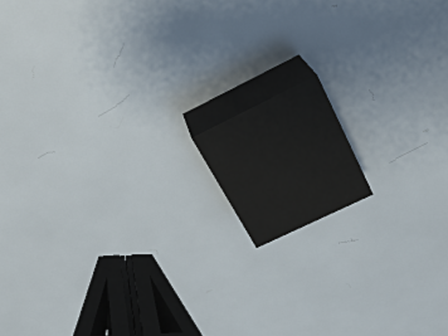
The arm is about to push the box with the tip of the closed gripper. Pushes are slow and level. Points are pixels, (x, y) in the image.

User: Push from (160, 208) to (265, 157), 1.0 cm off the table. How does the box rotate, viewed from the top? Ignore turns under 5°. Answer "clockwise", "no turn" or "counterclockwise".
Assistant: no turn
